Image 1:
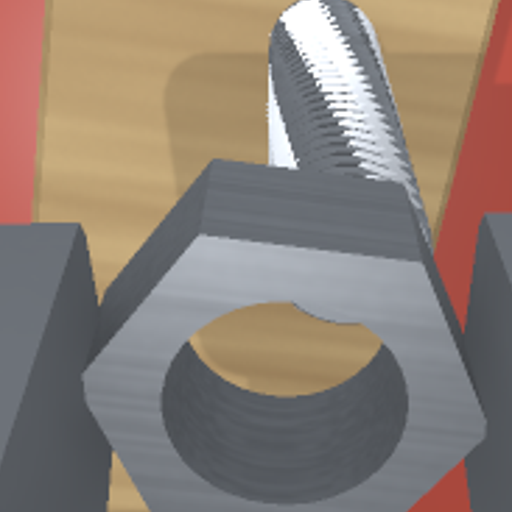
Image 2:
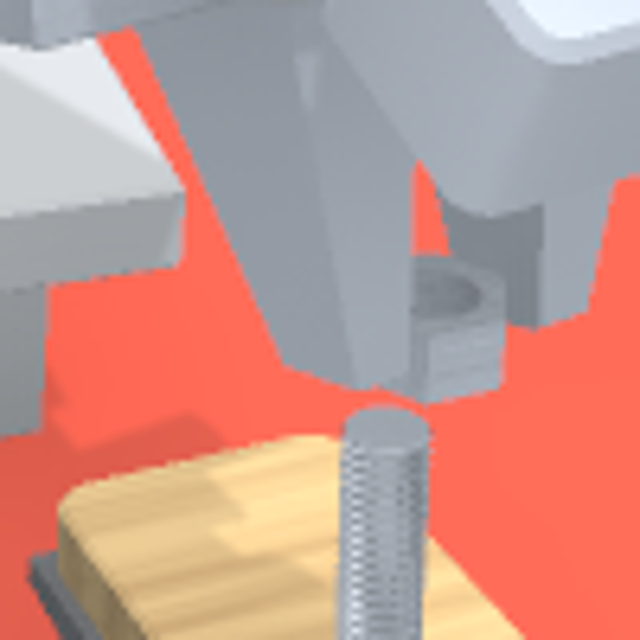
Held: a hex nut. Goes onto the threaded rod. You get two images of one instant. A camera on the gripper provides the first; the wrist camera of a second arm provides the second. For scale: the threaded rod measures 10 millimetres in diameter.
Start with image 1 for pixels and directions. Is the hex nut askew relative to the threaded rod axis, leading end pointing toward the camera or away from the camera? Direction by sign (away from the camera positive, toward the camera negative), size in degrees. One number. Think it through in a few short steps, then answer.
If it were straight, the hex nut would be seen about 33° from end-on
It's seen about 31° from end-on
Its tail end leans 33 - 31 = 2° toward the camera, so its leading end points away from the camera
Answer: 2
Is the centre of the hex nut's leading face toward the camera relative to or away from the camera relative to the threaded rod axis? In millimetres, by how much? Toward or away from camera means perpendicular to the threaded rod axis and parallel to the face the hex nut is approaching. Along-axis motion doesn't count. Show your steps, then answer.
Image 1: leading end at [286, 309], threaded rod at [351, 258]
Image 2: leading end at [425, 361], threaded rod at [386, 427]
Let g be the gap along the axis, d the offset away from image 1's camera, and s the offset to the right in image 1
s ≈ -3.8 mm
In image 1 it looks 2.1 mm out along the axis: 0.51 g + 0.86 d + 0.05 s = 2.1
In image 2 it looks 7.1 mm out along the axis: 0.86 g + 0.38 d - 0.34 s = 7.1
Solving: g = 7.6 mm, d = -1.8 mm
Answer: toward, 1.8 mm
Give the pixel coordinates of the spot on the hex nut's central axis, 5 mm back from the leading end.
[285, 363]
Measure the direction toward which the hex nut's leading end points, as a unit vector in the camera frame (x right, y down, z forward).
[0.01, -0.41, 0.91]
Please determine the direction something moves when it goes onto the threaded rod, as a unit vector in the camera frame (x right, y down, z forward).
[-0.01, -0.44, 0.90]
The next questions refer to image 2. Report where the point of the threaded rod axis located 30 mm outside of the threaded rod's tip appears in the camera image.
[395, 177]
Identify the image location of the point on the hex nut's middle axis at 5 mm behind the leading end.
[429, 321]
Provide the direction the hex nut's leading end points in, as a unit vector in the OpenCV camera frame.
[-0.06, 0.94, 0.33]
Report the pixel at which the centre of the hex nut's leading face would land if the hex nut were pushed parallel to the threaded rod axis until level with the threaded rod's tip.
[423, 423]
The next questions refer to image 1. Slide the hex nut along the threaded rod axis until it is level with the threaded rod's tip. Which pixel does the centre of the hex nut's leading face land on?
[284, 238]
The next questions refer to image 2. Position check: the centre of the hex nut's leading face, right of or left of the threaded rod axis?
right
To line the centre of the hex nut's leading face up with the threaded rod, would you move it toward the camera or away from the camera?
toward
